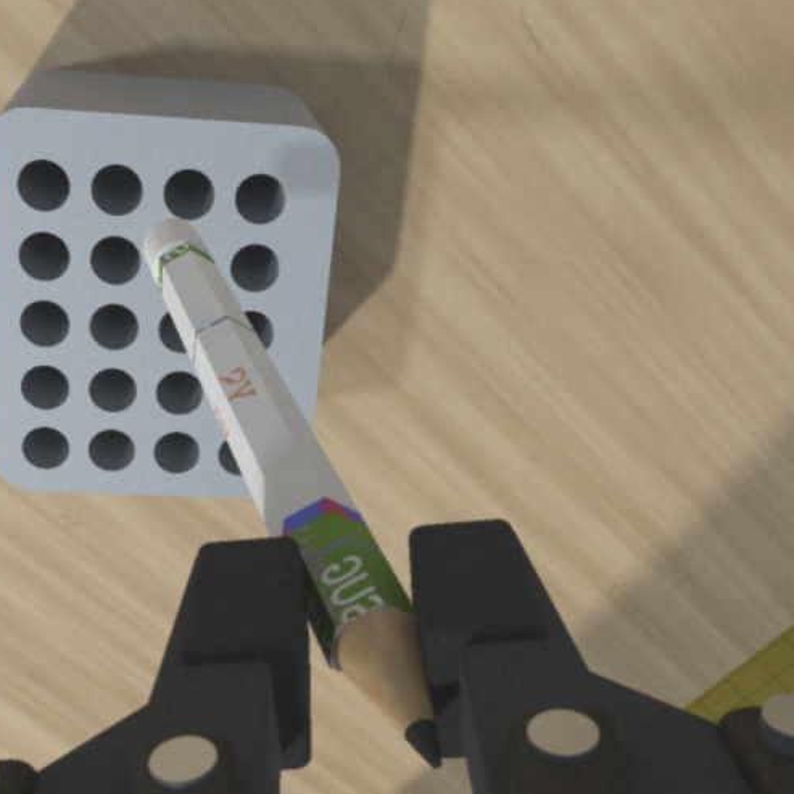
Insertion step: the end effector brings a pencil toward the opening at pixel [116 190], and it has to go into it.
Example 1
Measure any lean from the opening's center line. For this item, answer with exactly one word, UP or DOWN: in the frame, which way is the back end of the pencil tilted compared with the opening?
DOWN
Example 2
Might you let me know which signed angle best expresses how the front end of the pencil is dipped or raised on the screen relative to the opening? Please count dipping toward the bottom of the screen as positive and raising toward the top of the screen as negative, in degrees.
-6°
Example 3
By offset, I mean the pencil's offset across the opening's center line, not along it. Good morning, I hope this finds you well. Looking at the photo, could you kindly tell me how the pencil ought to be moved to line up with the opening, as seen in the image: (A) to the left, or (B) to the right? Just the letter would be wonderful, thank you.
A
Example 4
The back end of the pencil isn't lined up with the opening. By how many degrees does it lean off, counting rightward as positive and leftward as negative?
+10°
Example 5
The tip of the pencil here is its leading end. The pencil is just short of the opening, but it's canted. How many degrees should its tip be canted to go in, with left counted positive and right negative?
-10°
